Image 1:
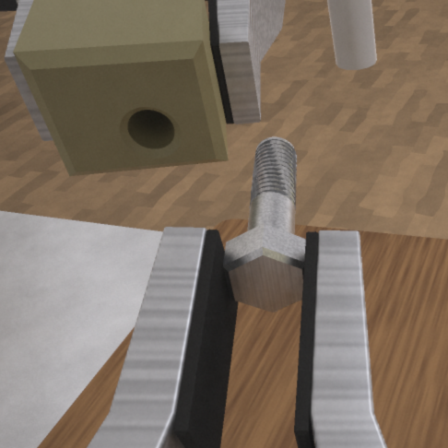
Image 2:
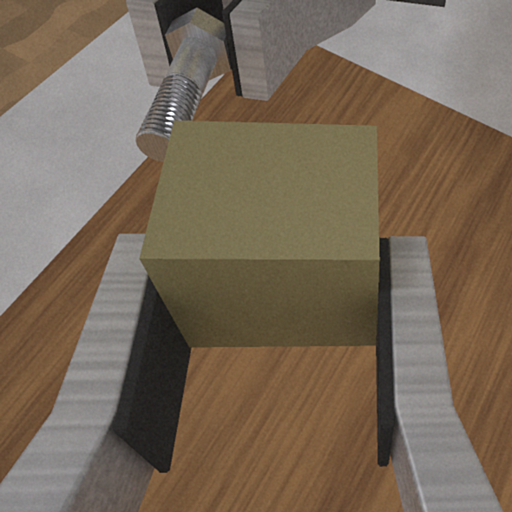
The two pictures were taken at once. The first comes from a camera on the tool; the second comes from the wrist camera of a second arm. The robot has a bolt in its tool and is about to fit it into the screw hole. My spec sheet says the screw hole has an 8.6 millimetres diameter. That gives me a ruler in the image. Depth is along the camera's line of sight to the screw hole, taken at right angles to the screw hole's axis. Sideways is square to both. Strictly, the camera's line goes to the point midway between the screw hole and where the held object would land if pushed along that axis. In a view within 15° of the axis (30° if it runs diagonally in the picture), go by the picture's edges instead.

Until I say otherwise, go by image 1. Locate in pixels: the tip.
[276, 154]
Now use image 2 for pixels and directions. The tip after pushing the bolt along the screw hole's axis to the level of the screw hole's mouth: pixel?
[146, 185]
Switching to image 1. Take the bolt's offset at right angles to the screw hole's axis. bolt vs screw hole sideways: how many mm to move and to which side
23.0 mm, left
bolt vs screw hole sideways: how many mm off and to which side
23.0 mm, right
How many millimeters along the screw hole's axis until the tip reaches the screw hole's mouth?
9.7 mm
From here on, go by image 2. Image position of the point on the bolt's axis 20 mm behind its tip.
[186, 80]
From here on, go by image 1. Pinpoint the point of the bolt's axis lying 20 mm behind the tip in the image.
[272, 220]
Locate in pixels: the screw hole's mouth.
[151, 133]
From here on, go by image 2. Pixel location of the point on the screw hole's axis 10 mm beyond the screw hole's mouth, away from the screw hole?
[278, 146]
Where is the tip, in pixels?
[156, 147]
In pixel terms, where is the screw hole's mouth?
[274, 184]
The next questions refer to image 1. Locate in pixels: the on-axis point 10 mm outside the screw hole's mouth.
[149, 163]
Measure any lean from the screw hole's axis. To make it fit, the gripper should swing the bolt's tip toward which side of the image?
Left
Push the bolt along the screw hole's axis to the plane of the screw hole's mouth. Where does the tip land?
[271, 126]
